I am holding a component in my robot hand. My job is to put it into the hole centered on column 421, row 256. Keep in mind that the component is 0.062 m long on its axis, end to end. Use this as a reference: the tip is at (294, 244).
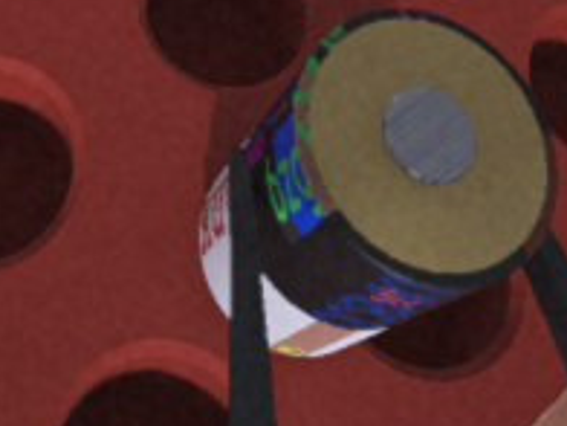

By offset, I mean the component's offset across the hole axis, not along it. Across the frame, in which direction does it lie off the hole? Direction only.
left
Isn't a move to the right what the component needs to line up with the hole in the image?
Yes
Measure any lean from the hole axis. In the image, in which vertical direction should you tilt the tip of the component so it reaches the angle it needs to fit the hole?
Down
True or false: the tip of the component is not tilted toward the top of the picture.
False
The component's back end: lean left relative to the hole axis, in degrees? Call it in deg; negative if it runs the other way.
-1.8
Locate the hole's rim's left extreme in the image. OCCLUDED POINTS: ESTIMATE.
(328, 253)
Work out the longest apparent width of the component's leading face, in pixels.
216
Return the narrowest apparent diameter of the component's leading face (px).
183
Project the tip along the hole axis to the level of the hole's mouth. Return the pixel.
(289, 249)
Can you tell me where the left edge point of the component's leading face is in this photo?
(199, 240)
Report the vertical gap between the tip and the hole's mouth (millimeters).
4
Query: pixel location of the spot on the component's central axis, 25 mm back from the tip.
(338, 208)
